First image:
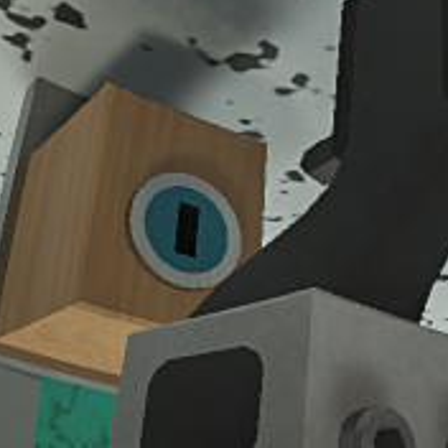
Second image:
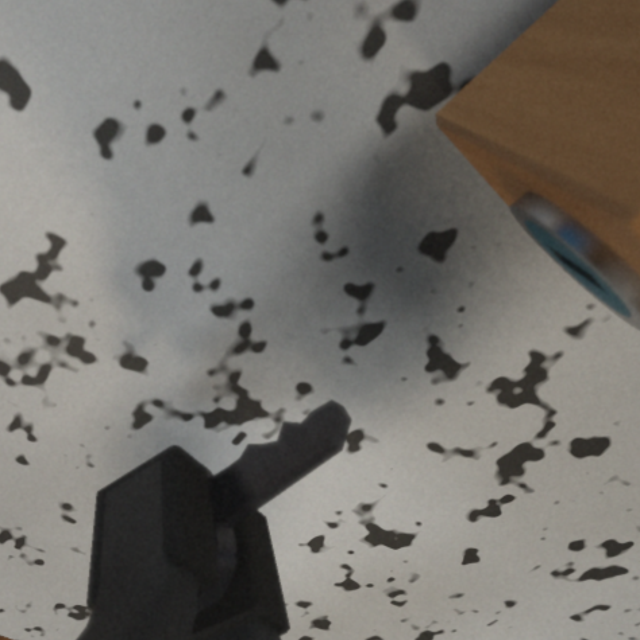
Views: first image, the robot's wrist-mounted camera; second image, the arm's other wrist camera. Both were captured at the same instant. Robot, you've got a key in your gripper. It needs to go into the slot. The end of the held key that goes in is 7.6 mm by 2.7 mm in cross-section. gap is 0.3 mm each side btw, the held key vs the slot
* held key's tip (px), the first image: [310, 164]
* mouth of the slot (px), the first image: [187, 229]
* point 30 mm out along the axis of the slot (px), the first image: [304, 161]
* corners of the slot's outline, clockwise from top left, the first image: [179, 201], [199, 207], [195, 258], [173, 252]
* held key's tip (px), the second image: [341, 409]
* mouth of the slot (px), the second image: [575, 267]
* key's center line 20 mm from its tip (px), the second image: [230, 492]
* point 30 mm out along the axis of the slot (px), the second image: [342, 428]
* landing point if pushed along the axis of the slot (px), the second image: [560, 252]
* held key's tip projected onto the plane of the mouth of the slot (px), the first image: [199, 228]

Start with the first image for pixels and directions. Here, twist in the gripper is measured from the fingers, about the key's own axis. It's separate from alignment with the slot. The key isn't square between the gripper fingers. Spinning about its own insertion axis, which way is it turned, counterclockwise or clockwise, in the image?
clockwise

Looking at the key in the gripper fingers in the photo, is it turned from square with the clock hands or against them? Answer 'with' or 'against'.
with

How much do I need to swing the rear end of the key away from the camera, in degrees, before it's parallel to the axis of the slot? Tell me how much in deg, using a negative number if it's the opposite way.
1

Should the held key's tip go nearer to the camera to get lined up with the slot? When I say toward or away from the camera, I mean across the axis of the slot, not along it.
yes

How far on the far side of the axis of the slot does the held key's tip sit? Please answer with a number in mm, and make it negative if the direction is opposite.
1.9

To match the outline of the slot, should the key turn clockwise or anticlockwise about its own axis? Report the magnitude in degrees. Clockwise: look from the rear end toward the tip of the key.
anticlockwise, 18 deg

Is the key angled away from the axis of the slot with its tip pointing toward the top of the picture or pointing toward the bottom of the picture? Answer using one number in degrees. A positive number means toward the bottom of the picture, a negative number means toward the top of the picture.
0
